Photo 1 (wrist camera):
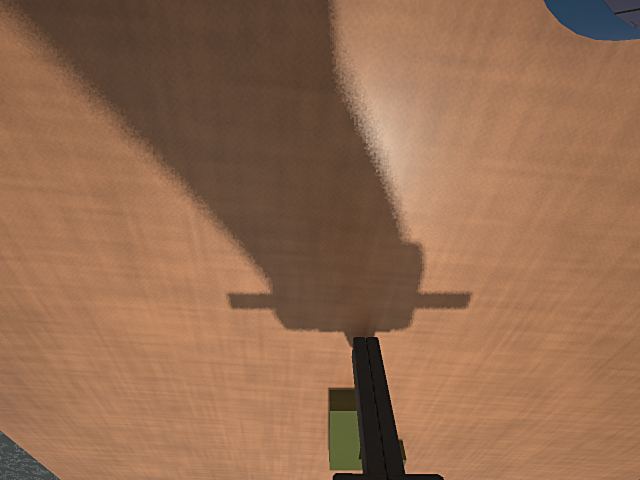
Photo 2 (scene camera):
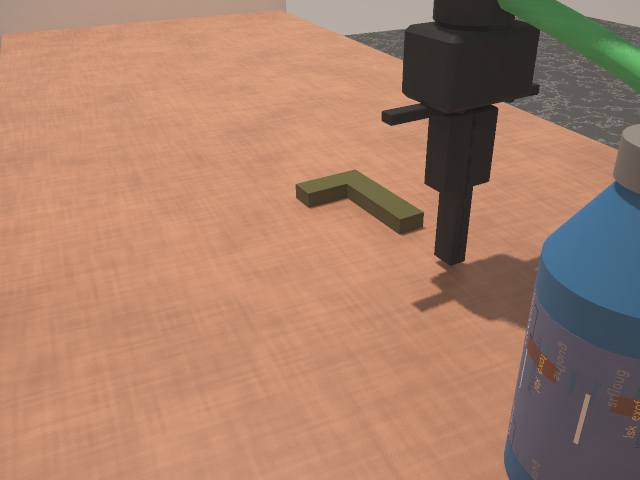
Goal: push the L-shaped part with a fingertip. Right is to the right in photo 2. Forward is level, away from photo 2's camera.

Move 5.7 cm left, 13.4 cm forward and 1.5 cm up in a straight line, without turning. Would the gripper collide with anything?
Yes
